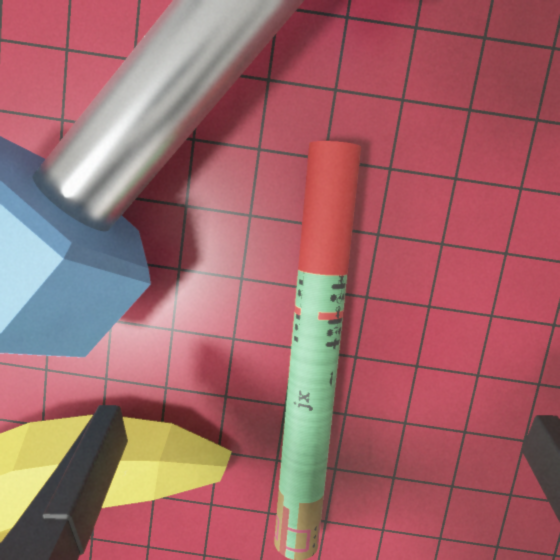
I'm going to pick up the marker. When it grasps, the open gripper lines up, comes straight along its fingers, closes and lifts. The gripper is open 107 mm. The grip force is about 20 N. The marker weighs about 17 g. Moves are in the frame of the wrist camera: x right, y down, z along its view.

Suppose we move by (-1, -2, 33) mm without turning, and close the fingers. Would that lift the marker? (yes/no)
yes

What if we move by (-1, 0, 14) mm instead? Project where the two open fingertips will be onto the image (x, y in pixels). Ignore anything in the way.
(137, 408) and (498, 417)

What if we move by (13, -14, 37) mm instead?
(198, 350) and (507, 357)

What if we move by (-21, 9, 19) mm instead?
(79, 433) and (426, 441)

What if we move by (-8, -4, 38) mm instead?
(139, 379) and (446, 385)
